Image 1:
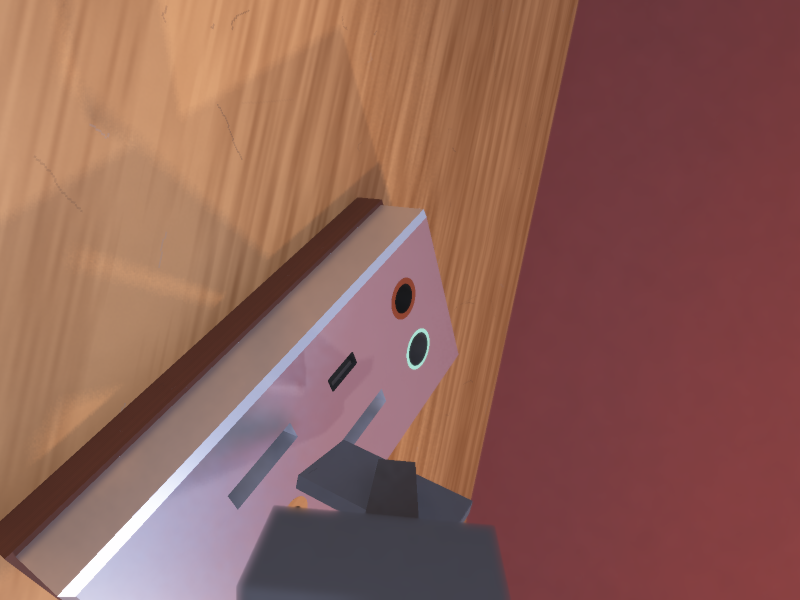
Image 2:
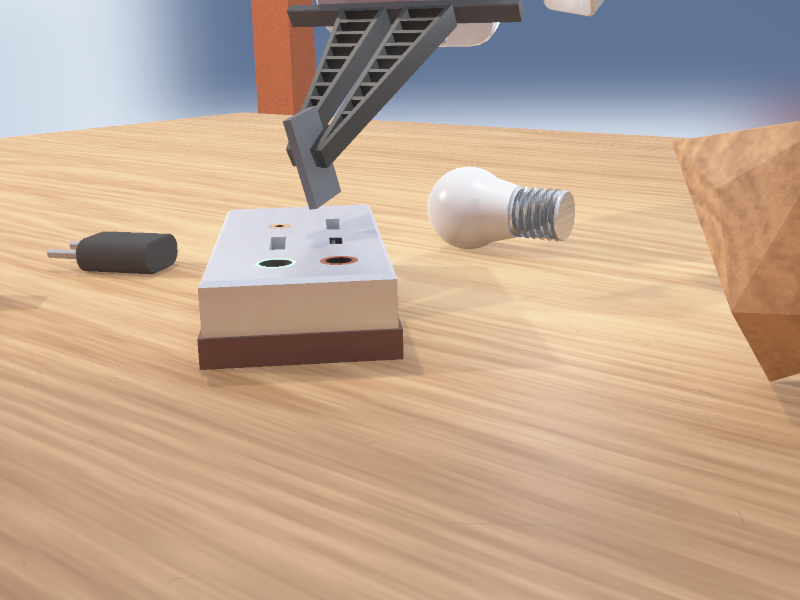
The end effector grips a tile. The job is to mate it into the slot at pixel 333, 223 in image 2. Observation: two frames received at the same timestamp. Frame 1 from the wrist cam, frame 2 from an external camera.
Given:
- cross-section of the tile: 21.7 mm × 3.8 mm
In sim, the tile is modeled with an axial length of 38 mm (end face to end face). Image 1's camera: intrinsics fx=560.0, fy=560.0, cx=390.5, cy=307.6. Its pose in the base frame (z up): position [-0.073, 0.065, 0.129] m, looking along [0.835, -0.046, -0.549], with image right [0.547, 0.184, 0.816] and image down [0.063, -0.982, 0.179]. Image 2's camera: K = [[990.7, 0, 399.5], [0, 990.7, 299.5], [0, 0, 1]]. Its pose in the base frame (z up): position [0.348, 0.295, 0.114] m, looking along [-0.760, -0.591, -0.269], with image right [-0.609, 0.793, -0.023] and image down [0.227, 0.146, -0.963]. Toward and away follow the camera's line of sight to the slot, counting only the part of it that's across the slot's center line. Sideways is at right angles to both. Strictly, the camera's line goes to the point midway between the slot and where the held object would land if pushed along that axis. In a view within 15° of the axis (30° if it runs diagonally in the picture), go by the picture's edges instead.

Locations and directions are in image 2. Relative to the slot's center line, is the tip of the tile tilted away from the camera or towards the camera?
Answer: Away

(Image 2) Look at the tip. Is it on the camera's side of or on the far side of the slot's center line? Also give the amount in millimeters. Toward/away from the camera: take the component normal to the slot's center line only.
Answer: 8 mm to the camera's side

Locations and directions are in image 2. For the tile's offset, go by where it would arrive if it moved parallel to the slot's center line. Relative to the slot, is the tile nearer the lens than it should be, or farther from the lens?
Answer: Nearer

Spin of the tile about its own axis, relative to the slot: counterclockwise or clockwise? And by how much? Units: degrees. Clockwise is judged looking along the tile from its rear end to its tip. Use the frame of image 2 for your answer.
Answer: 31° clockwise
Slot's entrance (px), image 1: (264, 464)
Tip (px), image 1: (320, 462)
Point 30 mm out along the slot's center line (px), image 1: (356, 508)
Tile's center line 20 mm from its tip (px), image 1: (389, 496)
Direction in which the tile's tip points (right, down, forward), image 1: [-0.88, -0.32, 0.35]
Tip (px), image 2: (325, 200)
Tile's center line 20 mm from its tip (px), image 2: (312, 155)
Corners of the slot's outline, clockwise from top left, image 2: (325, 219), (339, 218), (341, 229), (326, 229)
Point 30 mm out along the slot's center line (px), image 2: (330, 154)
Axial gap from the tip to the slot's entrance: 12 mm
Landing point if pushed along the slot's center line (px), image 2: (326, 227)
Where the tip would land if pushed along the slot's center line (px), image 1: (288, 447)
